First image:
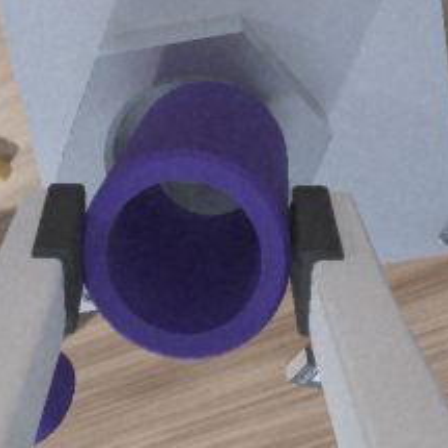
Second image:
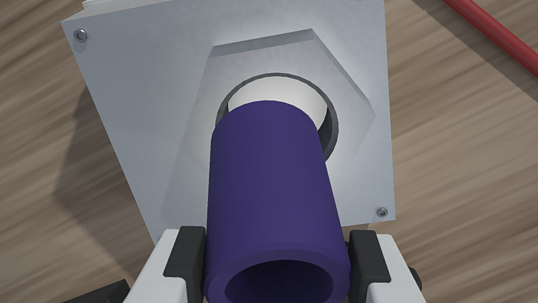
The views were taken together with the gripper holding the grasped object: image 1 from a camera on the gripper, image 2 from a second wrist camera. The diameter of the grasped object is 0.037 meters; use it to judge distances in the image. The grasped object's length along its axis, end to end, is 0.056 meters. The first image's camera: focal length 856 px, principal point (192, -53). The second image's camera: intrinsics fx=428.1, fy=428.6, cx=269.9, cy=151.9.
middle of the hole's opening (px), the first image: (192, 157)
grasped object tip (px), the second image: (265, 145)
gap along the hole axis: 5.2 mm

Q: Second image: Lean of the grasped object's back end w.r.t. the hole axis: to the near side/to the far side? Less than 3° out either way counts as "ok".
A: far side

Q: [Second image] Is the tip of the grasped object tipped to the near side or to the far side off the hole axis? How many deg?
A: 11° to the near side
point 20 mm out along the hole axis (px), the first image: (192, 202)
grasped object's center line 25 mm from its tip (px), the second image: (270, 199)

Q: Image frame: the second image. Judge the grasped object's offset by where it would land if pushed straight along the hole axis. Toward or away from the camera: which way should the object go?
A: Toward the camera

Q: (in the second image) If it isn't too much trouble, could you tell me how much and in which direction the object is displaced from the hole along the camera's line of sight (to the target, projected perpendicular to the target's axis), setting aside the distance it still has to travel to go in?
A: 2.7 mm away from the camera

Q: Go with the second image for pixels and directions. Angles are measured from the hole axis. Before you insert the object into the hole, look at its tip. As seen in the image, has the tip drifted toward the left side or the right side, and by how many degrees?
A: The left side, 6 degrees

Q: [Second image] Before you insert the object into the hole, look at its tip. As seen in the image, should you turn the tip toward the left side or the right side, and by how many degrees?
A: The right side, 6 degrees
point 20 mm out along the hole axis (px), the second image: (275, 161)

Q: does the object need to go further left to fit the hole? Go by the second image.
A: no
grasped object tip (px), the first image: (209, 159)
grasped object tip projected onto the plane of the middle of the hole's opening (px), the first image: (208, 148)
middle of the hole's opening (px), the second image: (276, 131)
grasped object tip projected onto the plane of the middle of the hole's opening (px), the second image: (265, 137)
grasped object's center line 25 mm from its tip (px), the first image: (199, 195)
